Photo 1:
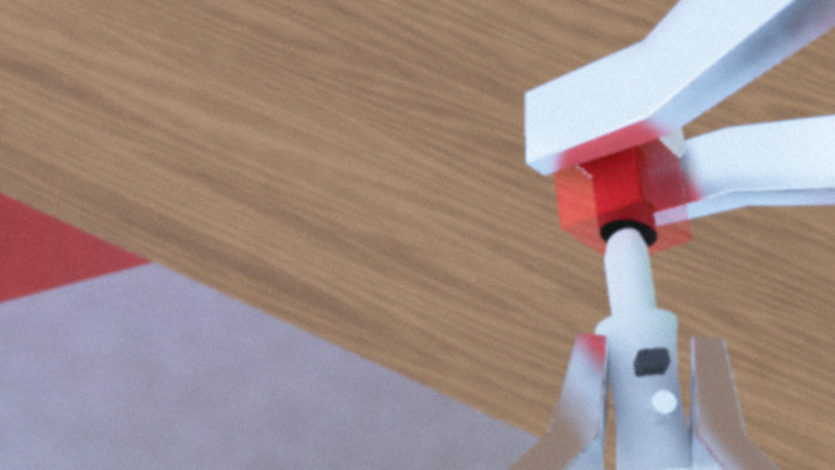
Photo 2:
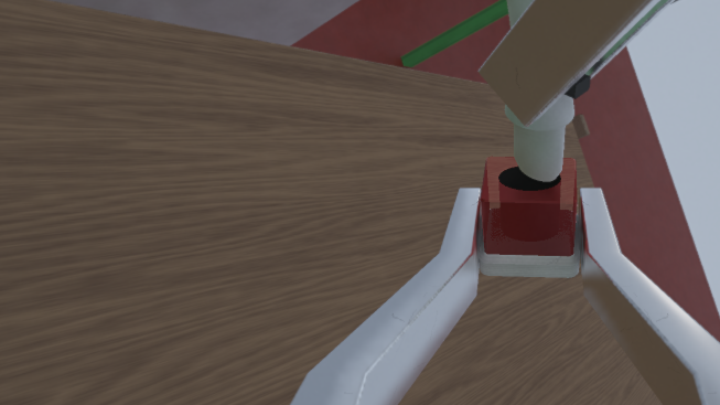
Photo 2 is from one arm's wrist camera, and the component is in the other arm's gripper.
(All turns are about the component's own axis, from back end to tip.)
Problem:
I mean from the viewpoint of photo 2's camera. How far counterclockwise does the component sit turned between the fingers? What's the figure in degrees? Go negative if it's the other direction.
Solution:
-9

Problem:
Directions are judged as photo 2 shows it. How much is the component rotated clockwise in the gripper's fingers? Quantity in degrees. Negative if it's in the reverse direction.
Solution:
9

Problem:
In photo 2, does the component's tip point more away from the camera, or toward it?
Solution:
away
